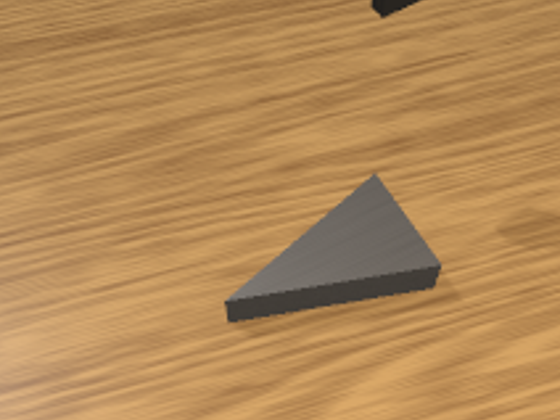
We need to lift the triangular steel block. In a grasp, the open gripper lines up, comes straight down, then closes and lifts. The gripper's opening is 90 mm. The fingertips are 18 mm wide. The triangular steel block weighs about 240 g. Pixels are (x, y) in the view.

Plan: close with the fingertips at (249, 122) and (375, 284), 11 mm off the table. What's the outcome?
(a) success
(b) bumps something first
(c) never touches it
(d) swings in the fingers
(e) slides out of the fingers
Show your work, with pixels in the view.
Way in: a finger hits the triangular steel block at (399, 269).
Answer: b
